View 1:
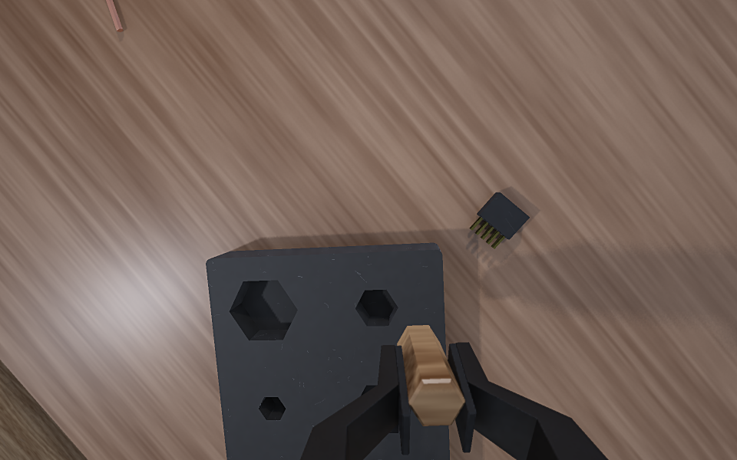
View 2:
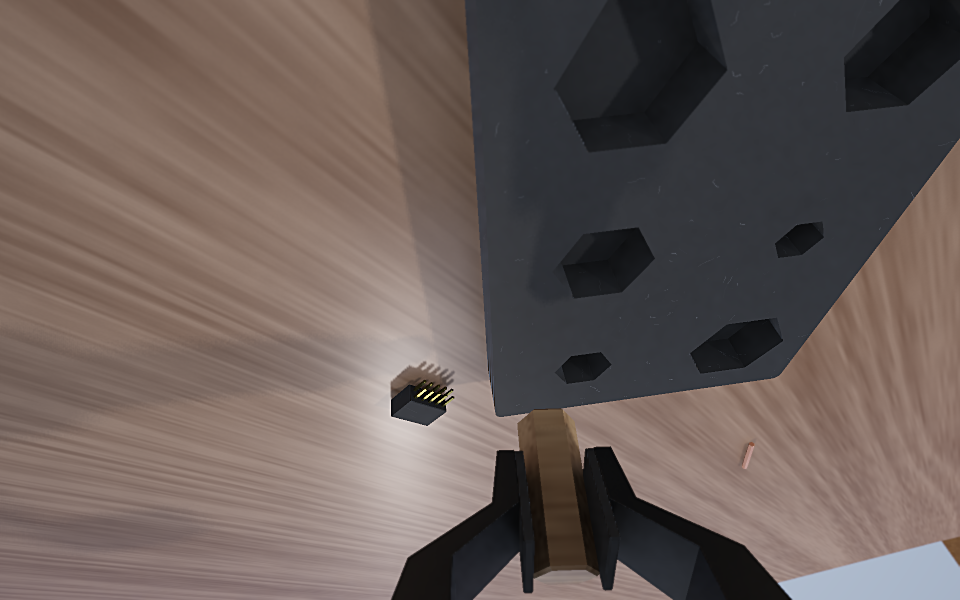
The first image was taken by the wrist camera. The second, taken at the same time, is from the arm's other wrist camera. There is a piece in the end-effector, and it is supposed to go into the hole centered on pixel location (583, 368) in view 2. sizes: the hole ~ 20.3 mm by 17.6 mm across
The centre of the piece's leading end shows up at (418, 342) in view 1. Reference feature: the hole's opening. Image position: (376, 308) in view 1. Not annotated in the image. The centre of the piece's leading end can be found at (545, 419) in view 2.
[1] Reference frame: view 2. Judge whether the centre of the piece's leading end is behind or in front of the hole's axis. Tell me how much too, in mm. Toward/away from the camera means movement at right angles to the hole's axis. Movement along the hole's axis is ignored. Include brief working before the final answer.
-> View 2: leading end at (545, 419), hole at (583, 368)
View 1: leading end at (418, 342), hole at (376, 308)
Let g be the gap along the axis, d the offset away from view 2's camera, and s the offset to the right in view 2
s ≈ -16.2 mm
In view 2 it looks 11.7 mm out along the axis: 0.86 g + 0.51 d + 0.03 s = 11.7
In view 1 it looks 9.1 mm out along the axis: 0.33 g - 0.82 d + 0.46 s = 9.1
Solving: g = 21.1 mm, d = -11.7 mm
=> 11.7 mm in front
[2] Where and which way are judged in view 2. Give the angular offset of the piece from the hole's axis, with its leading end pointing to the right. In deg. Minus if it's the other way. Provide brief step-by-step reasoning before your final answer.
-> Leading end at (545, 419)
30 mm back along its center line: (558, 522)
If it were straight, that would be at (570, 521)
The difference has a component of 10.8 px to the left
At about 3.77 px/mm, that's 10.8 / 3.77 = 2.9 mm
Its rear end leans asin(2.9 / 30) = 6° that way, so its leading end points to the right
=> 6
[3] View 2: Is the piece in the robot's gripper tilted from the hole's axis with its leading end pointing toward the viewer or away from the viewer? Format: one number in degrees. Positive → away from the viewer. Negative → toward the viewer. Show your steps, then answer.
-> If it were straight, the piece would be seen about 64° from end-on
It's seen about 62° from end-on
Its rear end leans 64 - 62 = 2° toward the viewer, so its leading end points away from the viewer
=> 2
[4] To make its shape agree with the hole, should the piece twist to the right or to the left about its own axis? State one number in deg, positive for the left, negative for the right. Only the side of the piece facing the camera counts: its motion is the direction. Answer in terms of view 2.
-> 1
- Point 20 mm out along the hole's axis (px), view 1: (372, 323)
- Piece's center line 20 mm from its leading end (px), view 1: (425, 366)
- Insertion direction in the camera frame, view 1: [0.10, -0.12, 0.99]
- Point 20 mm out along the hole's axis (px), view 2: (599, 420)
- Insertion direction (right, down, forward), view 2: [-0.13, -0.74, 0.66]
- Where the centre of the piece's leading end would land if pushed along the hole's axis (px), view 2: (531, 362)
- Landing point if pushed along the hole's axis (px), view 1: (416, 323)
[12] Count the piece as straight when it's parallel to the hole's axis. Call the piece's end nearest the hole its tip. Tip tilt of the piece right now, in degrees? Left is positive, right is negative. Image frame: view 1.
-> +6°
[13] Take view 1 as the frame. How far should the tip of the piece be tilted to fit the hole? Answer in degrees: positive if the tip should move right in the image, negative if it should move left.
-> +6°
